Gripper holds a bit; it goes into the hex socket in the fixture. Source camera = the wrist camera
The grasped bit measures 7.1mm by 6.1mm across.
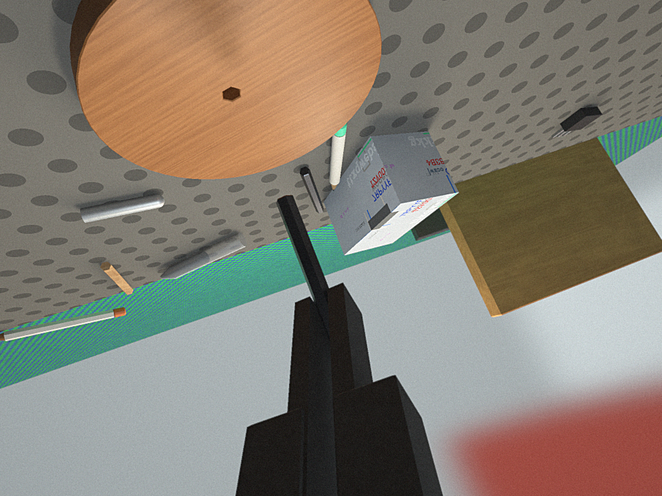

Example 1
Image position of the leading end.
(284, 198)
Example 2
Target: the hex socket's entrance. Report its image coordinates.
(231, 94)
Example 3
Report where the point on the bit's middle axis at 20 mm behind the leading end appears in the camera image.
(303, 248)
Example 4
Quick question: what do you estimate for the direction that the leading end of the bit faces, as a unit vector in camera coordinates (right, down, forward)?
[-0.37, -0.92, 0.12]
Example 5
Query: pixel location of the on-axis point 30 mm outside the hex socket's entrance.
(254, 161)
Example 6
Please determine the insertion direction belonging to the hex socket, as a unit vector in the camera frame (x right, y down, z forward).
[-0.34, -0.91, 0.25]
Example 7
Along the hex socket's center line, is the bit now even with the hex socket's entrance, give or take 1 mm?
no
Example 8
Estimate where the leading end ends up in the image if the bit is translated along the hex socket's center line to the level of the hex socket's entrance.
(249, 100)
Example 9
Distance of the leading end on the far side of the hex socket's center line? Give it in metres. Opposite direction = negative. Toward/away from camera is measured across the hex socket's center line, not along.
0.006
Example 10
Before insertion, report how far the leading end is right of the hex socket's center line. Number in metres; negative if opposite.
0.006
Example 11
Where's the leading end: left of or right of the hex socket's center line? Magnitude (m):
0.006 m right
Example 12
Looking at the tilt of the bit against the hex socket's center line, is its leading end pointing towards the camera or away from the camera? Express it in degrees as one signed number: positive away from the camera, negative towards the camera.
-7.2
